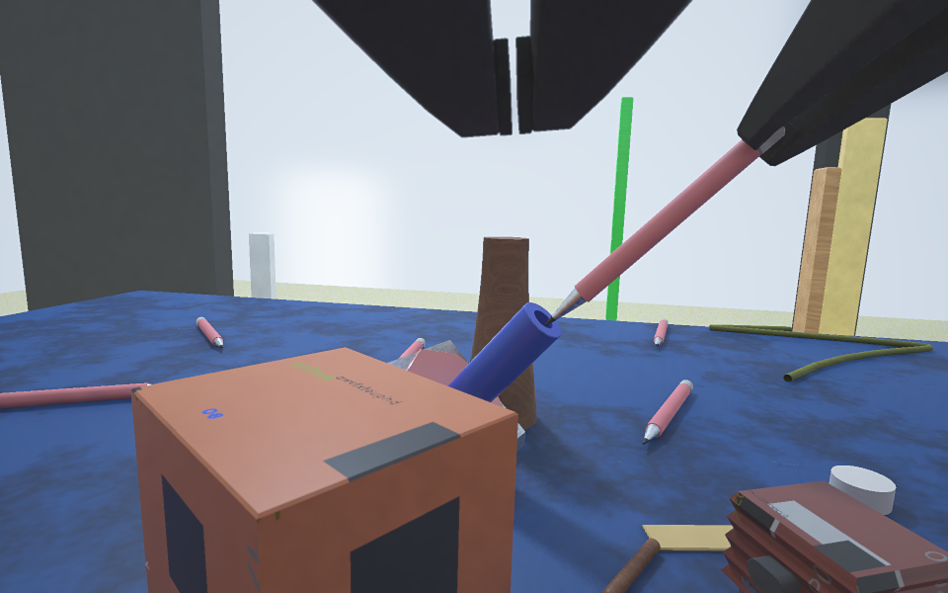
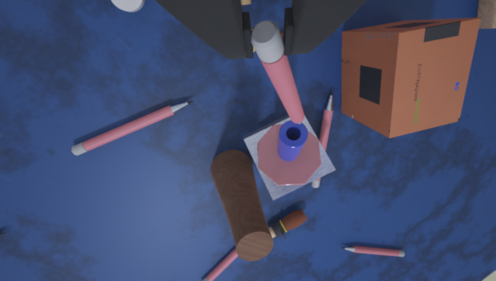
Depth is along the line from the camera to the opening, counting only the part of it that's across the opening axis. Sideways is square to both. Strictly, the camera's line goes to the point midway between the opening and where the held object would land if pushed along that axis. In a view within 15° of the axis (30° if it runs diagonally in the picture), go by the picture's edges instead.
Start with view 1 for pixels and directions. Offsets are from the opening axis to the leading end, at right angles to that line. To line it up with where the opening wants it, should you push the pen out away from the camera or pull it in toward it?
Push out
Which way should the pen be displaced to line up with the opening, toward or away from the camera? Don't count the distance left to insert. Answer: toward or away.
away
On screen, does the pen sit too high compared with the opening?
No
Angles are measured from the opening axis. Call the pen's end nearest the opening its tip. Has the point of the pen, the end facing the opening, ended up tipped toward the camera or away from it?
Toward the camera
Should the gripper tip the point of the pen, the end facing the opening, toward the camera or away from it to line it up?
Away from it
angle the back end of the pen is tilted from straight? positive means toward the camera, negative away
-11°
